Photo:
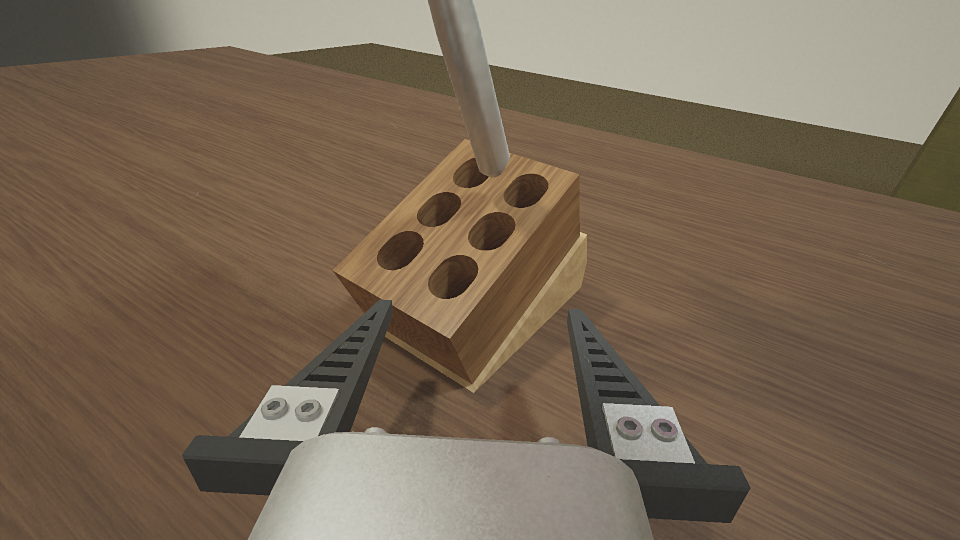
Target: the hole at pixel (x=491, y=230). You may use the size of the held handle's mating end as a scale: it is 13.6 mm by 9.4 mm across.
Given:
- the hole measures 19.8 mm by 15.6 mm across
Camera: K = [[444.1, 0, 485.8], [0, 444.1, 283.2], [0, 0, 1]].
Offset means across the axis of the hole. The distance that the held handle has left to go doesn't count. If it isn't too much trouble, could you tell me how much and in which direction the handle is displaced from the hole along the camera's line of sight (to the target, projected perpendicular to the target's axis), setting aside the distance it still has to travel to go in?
19.2 mm away from the camera

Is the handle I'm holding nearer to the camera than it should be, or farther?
It's farther than it should be.

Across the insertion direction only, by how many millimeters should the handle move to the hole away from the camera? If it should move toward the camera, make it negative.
-19.2 mm

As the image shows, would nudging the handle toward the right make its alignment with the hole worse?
Yes

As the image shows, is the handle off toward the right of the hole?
Yes

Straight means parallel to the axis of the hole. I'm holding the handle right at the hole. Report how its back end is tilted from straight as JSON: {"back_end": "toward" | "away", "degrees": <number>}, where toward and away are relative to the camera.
{"back_end": "toward", "degrees": 2}

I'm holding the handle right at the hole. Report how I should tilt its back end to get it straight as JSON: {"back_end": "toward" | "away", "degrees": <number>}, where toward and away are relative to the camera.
{"back_end": "away", "degrees": 2}

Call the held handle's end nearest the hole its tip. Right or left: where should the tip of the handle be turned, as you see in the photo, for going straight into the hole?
left

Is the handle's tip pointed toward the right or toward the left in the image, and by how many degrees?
Toward the right, 3°
